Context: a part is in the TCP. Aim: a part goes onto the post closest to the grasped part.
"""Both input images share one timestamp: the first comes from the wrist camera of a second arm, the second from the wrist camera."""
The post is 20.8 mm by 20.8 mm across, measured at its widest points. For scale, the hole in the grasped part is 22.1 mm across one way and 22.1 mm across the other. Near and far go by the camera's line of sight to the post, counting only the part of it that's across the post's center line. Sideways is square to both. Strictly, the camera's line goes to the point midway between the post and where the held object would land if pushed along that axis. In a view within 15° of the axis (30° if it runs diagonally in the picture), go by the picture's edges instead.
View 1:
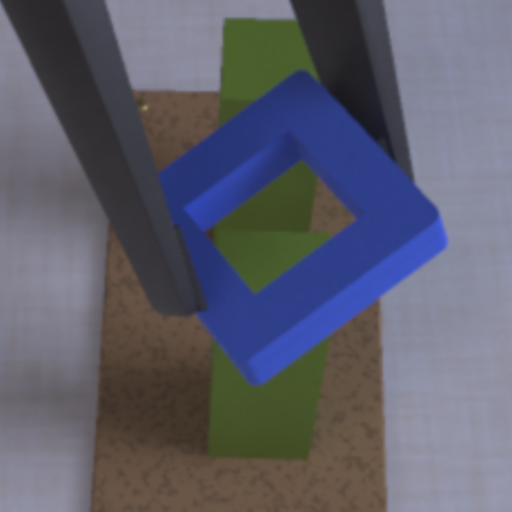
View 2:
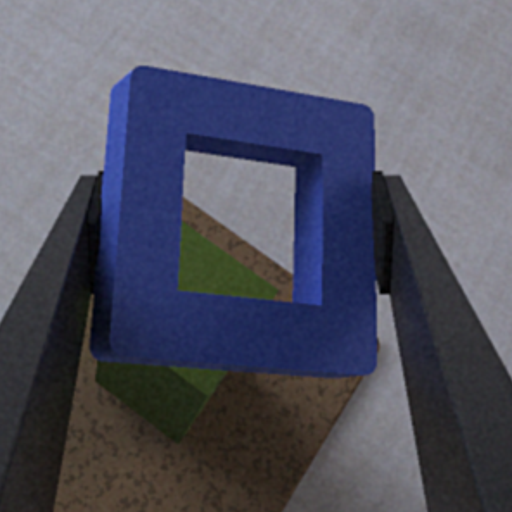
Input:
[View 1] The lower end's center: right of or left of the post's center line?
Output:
right
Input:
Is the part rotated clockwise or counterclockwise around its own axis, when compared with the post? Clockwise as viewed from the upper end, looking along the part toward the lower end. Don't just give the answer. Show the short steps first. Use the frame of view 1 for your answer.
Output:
Across its lower end, its midline runs from [190, 308] to [381, 167]
Matched to the post, that would run from [172, 253] to [404, 222]
So it's rolled about 34° counterclockwise
Answer: counterclockwise
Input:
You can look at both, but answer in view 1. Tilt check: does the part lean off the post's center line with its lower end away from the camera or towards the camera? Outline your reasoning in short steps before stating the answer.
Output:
Lower end at [286, 238]
10 mm back along its center line: [271, 208]
If it were straight, that would be at [290, 204]
The difference has a component of 4.7 px towards the camera
At about 4.99 px/mm, that's 4.7 / 4.99 = 0.9 mm
Its upper end leans asin(0.9 / 10) = 5° that way, so its lower end points away from the camera
Answer: away
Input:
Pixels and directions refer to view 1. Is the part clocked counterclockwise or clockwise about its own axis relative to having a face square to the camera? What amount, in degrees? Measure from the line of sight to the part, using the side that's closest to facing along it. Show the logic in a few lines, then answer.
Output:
Across its lower end, its midline runs from [190, 308] to [381, 167]
Square to the camera, that would run from [179, 290] to [394, 184]
So it's rolled about 12° counterclockwise
Answer: counterclockwise, 12°
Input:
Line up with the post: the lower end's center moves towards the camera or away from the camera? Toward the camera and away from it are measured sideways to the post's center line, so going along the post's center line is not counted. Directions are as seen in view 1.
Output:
away
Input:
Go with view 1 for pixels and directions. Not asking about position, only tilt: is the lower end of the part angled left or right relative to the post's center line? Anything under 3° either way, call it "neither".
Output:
right
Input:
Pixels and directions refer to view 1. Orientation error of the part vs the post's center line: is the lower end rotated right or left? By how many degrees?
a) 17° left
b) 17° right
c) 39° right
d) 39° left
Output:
b
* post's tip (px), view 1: [274, 278]
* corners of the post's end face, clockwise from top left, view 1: [218, 229], [330, 233], [331, 329], [216, 325]
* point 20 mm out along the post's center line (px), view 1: [281, 215]
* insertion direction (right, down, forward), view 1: [0.02, 0.48, 0.87]
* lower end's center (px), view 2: [227, 229]
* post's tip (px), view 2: [192, 303]
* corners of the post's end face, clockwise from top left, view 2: [177, 217], [278, 290], [207, 395], [102, 317]
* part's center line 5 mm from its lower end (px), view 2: [241, 224]
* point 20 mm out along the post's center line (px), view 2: [205, 270]
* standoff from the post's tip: 22.5 mm
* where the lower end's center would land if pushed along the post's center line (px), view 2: [211, 270]
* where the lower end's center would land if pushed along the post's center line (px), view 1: [277, 307]
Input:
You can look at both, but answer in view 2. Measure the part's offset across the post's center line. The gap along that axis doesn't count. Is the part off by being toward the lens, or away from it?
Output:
Away from the lens, 6.3 mm.
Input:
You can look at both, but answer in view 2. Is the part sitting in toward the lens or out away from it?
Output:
out
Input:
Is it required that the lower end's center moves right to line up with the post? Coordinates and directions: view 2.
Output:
no
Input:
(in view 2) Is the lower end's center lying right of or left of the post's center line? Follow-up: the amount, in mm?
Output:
right, 0.9 mm
